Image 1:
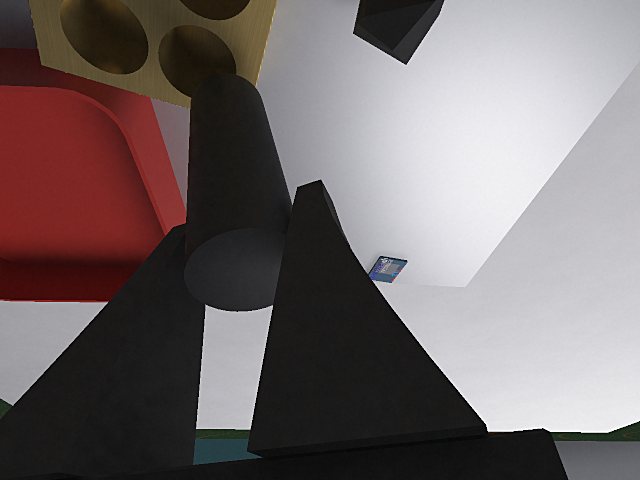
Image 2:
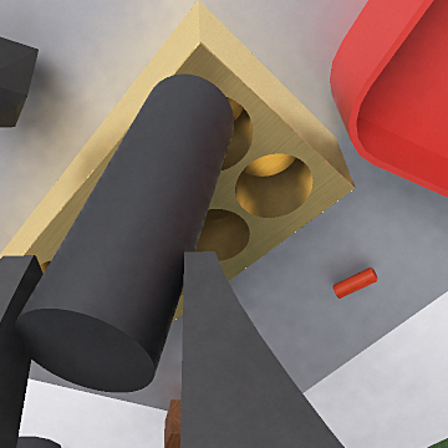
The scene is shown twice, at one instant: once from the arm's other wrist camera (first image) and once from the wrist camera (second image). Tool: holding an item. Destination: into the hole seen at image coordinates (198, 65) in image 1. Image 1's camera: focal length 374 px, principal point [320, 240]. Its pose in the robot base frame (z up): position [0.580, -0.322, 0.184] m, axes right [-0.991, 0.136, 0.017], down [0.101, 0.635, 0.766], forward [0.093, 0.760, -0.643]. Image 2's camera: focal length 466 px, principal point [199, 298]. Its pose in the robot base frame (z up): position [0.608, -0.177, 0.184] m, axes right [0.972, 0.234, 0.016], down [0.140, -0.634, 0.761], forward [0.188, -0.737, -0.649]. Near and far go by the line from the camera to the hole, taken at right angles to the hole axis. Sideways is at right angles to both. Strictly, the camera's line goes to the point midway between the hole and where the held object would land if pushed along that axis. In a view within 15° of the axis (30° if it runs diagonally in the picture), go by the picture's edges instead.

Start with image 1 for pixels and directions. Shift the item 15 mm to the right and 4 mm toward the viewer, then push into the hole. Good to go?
No. That move goes the wrong way. Tilt the item's back end 7.9° to the left and 11.0° away from the viewer, pivoting on its tip. Move the item 15 mm to the left and 4 mm toward the viewer. Then slide it straight in.
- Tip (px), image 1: [228, 109]
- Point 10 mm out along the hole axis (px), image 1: [192, 78]
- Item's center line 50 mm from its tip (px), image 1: [237, 183]
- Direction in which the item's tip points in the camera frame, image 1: [-0.23, -0.68, 0.70]
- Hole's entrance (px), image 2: [210, 136]
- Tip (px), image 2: [189, 120]
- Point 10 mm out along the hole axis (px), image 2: [211, 152]
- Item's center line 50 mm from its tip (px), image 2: [140, 228]
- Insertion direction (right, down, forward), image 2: [-0.02, -0.76, 0.65]
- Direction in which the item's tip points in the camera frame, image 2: [0.22, -0.75, 0.62]
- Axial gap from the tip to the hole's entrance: 15 mm
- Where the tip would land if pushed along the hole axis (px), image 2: [189, 96]
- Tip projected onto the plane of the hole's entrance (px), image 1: [233, 90]

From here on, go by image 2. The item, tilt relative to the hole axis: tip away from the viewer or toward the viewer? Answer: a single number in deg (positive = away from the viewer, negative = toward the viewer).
-0.6
